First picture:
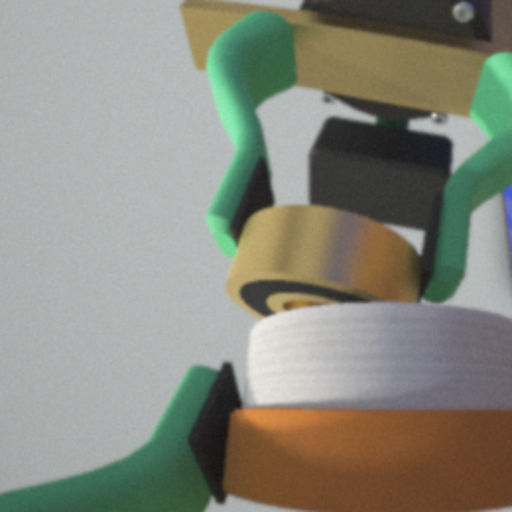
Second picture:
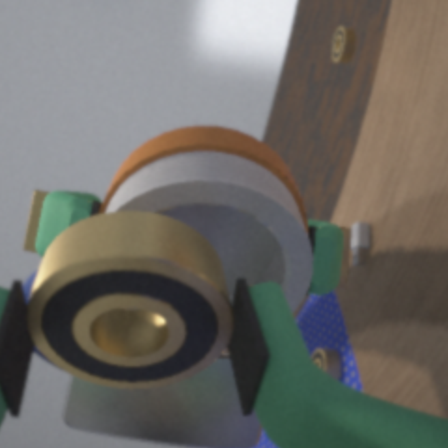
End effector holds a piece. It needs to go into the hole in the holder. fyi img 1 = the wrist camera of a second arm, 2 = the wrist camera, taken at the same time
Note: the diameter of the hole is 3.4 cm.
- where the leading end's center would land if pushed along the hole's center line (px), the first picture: (315, 351)
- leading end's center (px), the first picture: (318, 314)
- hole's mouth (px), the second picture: (200, 279)
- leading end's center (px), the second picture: (132, 286)
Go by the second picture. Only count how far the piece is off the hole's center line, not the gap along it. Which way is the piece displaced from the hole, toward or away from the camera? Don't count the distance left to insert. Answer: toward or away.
toward
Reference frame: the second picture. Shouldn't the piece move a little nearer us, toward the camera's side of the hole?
No
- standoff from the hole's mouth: 6.8 mm
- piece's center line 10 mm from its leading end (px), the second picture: (129, 324)
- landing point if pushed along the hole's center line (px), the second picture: (137, 264)
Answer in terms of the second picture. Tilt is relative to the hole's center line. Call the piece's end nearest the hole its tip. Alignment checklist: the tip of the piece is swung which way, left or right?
left
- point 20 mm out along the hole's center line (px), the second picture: (195, 353)
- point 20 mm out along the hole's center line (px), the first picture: (391, 246)
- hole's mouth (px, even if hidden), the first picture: (390, 350)
